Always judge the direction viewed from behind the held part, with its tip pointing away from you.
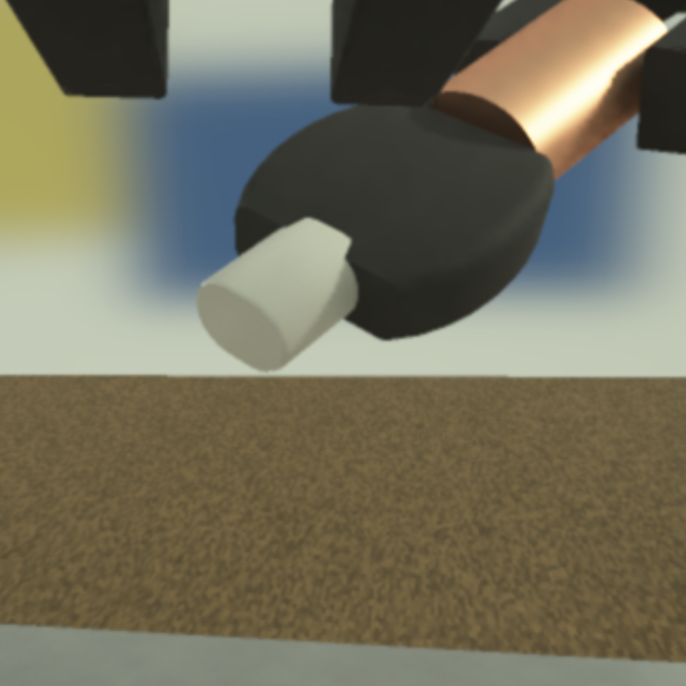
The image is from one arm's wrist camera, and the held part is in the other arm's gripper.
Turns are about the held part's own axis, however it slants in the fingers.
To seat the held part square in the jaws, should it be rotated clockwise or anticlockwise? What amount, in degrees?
Clockwise, 15 degrees
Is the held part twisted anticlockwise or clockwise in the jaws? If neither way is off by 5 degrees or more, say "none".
Anticlockwise
